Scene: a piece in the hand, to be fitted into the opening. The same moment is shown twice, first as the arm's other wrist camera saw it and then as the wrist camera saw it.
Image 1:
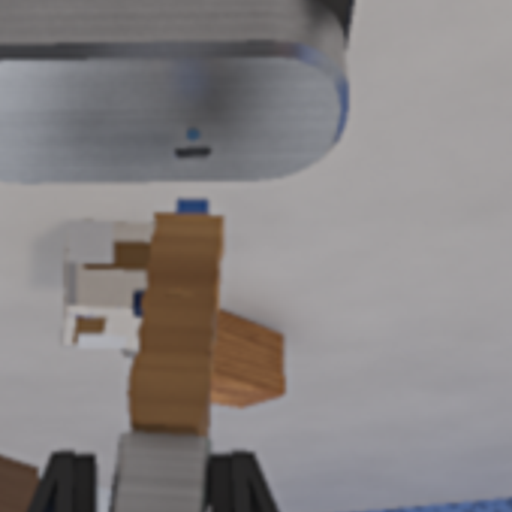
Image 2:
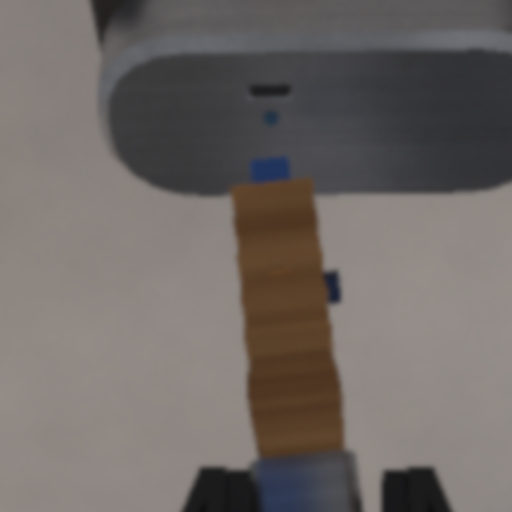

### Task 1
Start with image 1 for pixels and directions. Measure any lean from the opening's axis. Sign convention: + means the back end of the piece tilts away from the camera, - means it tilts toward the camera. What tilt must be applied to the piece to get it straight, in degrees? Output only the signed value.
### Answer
+5.6
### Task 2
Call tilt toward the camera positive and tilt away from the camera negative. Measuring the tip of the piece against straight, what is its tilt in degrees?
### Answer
-5.6°
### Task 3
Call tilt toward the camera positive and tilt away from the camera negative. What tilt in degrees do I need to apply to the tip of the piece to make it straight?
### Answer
+5.6°
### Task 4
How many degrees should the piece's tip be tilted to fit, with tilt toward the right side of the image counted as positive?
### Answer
-5.6°
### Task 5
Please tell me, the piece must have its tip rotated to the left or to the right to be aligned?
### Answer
To the left.
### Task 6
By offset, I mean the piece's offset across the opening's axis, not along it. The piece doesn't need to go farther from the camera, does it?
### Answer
Yes, it does.
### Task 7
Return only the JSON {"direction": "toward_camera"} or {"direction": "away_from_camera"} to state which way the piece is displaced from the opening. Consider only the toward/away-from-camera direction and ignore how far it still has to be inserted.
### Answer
{"direction": "toward_camera"}
